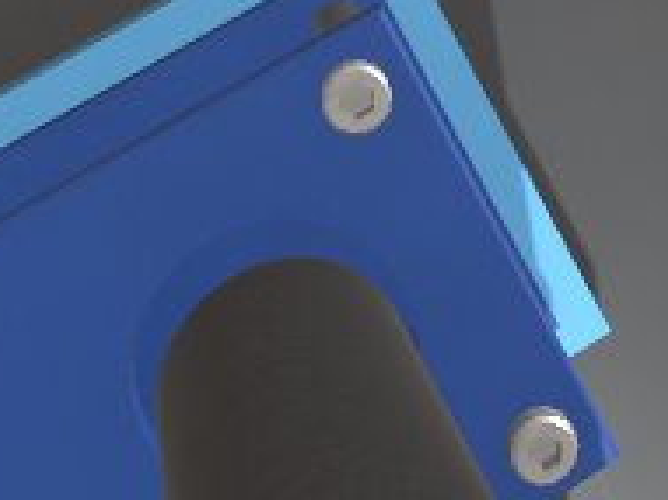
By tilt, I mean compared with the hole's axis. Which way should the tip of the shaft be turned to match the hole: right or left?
Right
